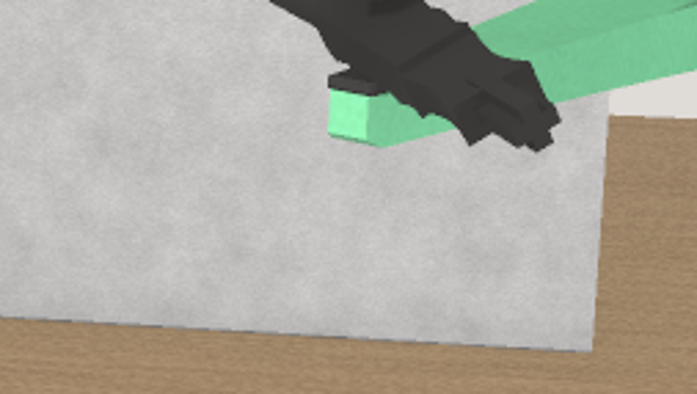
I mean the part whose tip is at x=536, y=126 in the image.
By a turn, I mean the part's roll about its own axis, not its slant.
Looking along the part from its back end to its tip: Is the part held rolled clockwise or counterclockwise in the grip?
Clockwise
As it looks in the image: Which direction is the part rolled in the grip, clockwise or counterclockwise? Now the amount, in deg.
30° counterclockwise
